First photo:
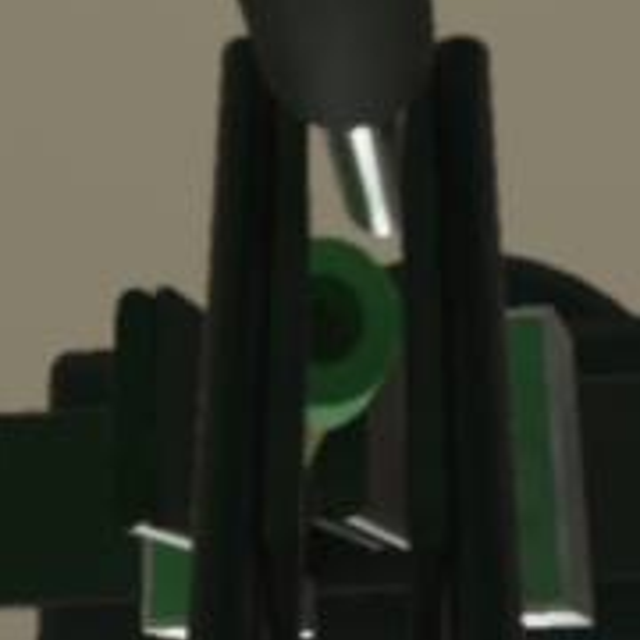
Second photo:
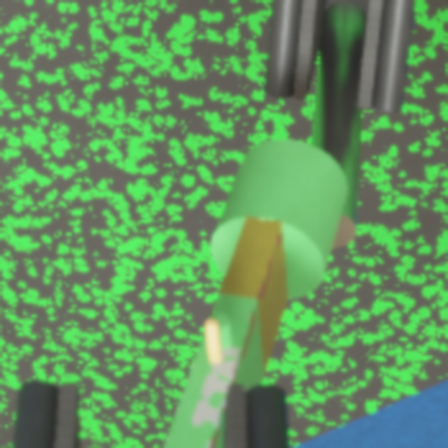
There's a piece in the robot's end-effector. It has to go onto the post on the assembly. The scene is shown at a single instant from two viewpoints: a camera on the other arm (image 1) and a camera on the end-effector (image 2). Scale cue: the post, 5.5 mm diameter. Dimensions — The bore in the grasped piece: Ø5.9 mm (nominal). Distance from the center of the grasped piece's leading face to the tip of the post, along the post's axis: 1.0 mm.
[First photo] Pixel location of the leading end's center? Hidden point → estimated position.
(322, 319)
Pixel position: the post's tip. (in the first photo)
(380, 193)
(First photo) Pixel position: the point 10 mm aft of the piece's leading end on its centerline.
(311, 345)
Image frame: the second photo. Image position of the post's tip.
(330, 229)
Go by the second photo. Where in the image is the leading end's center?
(293, 178)
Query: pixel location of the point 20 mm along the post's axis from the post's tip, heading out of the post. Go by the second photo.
(319, 387)
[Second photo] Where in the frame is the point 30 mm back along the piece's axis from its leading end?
(214, 419)
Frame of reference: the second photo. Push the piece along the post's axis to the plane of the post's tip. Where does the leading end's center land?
(294, 171)
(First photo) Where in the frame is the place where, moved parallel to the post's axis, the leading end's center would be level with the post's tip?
(321, 316)
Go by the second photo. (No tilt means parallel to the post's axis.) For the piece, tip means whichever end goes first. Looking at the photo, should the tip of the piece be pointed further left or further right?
It should be pointed further left.
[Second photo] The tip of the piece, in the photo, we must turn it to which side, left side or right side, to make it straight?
left
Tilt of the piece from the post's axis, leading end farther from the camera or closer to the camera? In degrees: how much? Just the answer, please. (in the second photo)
0°
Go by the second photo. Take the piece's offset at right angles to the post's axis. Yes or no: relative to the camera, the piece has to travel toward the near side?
No
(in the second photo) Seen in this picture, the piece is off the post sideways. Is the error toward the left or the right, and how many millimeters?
Toward the left, 4.1 mm
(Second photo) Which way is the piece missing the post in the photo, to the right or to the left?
It's missing it to the left.
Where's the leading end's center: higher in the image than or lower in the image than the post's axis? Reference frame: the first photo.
lower
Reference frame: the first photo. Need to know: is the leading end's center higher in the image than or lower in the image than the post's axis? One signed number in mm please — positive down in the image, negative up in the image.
8.0
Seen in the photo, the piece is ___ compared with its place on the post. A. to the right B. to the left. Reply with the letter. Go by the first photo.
B
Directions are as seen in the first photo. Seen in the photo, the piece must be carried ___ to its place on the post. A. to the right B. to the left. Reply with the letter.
A
